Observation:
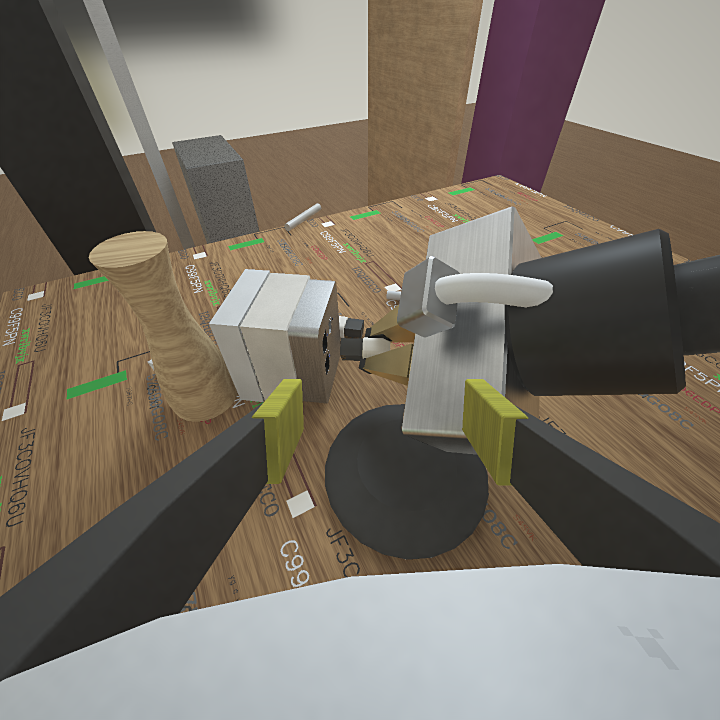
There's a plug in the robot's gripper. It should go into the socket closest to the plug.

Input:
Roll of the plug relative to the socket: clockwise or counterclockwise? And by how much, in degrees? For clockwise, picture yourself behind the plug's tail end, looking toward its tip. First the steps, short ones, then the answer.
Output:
Across its tip, its midline runs from (340, 357) to (342, 342)
Matched to the socket, that would run from (340, 355) to (342, 344)
So it's rolled about 24° counterclockwise
So: 24 degrees counterclockwise
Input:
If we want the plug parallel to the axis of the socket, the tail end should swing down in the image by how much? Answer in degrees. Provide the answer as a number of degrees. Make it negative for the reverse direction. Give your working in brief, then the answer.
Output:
Tip at (341, 349)
30 mm back along its center line: (380, 351)
If it were straight, that would be at (380, 353)
The difference has a component of 2.3 px up in the image
At about 1.3 px/mm, that's 2.3 / 1.3 = 1.8 mm
Its tail end leans asin(1.8 / 30) = 3° that way, so its tip points down in the image
So: +3
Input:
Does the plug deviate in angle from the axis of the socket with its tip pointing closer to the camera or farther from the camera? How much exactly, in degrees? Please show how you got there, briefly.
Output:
If it were straight, the plug would be seen about 81° from end-on
It's seen about 81° from end-on
Its tail end leans 81 - 81 = 0°
So: 0 degrees
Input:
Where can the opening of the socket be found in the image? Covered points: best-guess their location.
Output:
(324, 343)
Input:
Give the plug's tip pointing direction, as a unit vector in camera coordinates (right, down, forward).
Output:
[-0.99, -0.03, 0.10]
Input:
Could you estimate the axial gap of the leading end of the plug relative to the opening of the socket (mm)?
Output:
12.7
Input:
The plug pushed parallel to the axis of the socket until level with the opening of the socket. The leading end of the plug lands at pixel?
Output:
(325, 348)
